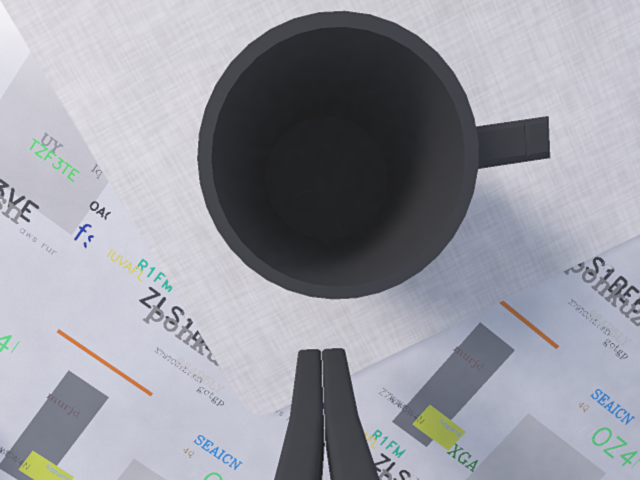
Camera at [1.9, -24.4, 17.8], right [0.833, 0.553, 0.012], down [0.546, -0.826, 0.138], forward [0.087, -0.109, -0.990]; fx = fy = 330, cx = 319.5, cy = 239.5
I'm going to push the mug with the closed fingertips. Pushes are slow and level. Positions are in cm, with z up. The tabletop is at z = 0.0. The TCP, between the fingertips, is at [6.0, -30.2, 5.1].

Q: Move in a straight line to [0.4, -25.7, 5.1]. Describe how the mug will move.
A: It slides, and turns clockwise by about 35° (seen from above).

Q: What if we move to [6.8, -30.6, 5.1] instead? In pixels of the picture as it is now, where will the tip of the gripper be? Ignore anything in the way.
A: [332, 386]

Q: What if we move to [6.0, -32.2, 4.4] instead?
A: [296, 395]

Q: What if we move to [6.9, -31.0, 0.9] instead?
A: [326, 348]
